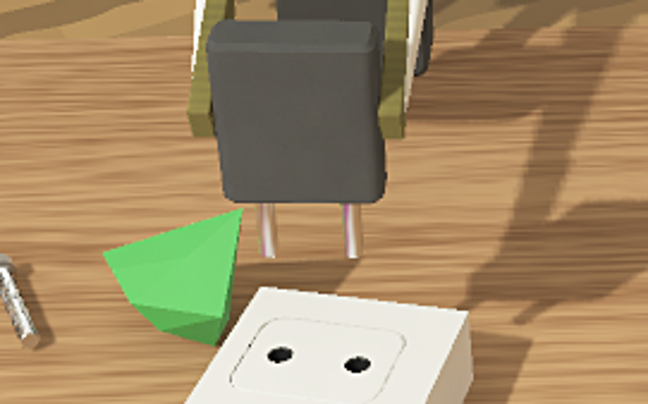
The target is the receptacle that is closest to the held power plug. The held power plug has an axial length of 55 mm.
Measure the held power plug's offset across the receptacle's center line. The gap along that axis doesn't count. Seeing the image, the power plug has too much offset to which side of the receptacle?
The right

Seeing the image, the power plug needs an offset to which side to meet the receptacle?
The left

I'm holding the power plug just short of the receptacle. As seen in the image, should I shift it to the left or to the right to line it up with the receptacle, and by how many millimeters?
To the left, 1.7 mm

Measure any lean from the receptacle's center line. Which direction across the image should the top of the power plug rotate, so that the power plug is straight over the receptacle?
Left

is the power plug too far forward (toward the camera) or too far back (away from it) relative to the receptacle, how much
too far back, 3.4 mm

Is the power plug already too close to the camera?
No

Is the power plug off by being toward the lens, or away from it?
Away from the lens, 3.4 mm.

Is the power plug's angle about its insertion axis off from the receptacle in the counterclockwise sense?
Yes.

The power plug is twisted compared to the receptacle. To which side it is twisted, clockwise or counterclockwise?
Counterclockwise

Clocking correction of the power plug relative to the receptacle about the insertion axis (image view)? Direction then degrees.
CW 13 deg
